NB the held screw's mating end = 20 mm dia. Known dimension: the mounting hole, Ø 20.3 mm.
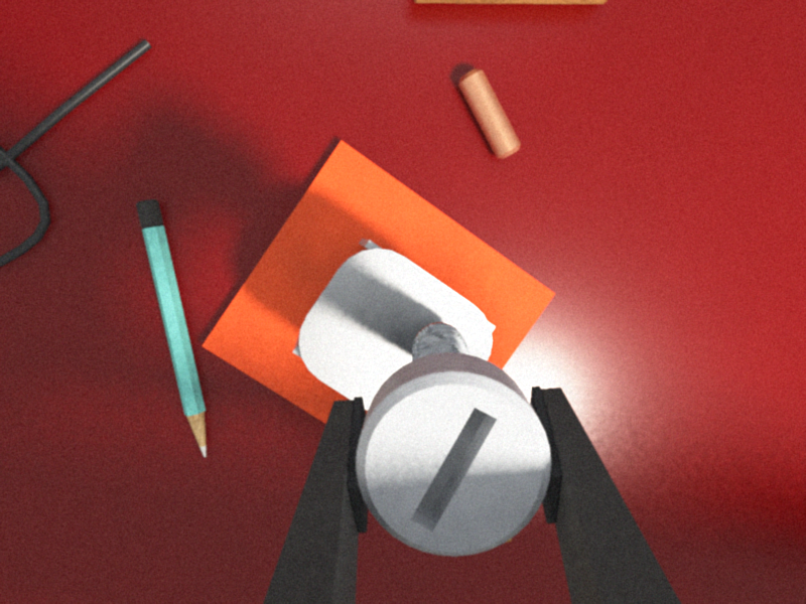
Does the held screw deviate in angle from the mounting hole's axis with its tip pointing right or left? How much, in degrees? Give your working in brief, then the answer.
Tip at (440, 348)
50 mm back along its center line: (444, 388)
If it were straight, that would be at (471, 382)
The difference has a component of 26.4 px left
At about 3.51 px/mm, that's 26.4 / 3.51 = 7.5 mm
Its rear end leans asin(7.5 / 50) = 9° that way, so its tip points right
=> right, 9°
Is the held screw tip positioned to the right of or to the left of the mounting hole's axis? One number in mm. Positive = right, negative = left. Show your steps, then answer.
Tip at (440, 348), mounting hole at (439, 348)
Gap along the axis ≈ 9.9 mm
Pushed straight in, it lands at (435, 343)
Its miss has a component of 4.0 px left
Scale that way ≈ 2.62 px/mm
Offset = 4.0 / 2.62 = 1.5 mm
=> -1.5
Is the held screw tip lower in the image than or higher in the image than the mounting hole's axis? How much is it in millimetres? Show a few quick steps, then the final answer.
Tip at (440, 348), mounting hole at (439, 348)
Gap along the axis ≈ 9.9 mm
Pushed straight in, it lands at (435, 343)
Its miss has a component of 5.0 px toward the top of the picture
Scale that way ≈ 2.61 px/mm
Offset = 5.0 / 2.61 = 1.9 mm
=> higher, 1.9 mm
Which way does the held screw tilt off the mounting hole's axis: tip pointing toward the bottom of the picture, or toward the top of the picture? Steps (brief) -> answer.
Tip at (440, 348)
50 mm back along its center line: (444, 388)
If it were straight, that would be at (471, 382)
The difference has a component of 5.7 px toward the bottom of the picture
At about 3.49 px/mm, that's 5.7 / 3.49 = 1.6 mm
Its rear end leans asin(1.6 / 50) = 2° that way, so its tip points toward the top of the picture
=> up
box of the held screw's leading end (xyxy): [415, 324, 465, 373]
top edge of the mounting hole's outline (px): (439, 322)
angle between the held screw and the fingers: 29°
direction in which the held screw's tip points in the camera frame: [0.04, -0.15, 0.99]
